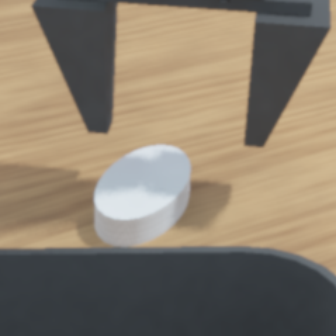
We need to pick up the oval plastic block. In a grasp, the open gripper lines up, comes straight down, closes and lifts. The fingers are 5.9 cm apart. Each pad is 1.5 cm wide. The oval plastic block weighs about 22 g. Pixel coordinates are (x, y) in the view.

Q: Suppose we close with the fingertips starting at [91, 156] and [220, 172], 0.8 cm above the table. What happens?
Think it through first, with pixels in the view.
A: Way in: clear.
The fingers overlap it by 0.5 cm from their tips.
Width at the pads: 3.0 cm
Once gripped, the pads press on it about 15° from head-on.
Weight: about 22 g
Center of mass: [143, 193], 2.4 cm horizontally from the middle of where it's gripped
The pads can hold that.
Answer: It's held firmly, and lifts cleanly.
